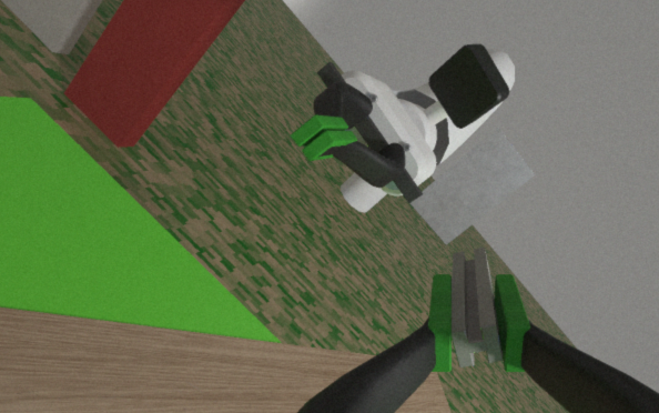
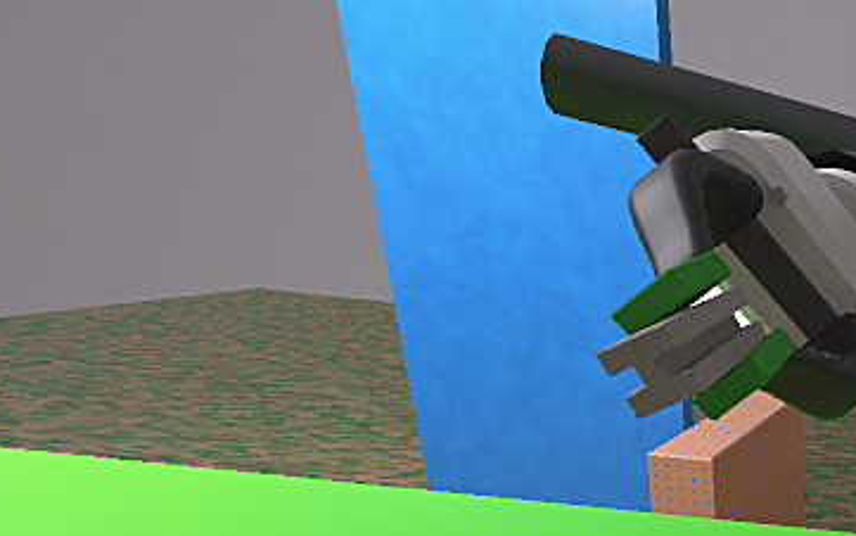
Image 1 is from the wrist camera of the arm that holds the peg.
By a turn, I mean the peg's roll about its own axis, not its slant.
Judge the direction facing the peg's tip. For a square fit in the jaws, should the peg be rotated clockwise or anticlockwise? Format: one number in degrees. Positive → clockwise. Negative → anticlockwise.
-13

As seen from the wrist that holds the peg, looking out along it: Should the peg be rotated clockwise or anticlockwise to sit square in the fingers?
Clockwise

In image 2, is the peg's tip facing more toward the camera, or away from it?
Toward

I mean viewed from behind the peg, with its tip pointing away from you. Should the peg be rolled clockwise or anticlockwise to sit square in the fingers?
Clockwise

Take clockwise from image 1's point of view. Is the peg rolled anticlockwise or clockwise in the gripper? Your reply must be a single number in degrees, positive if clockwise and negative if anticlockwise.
-13
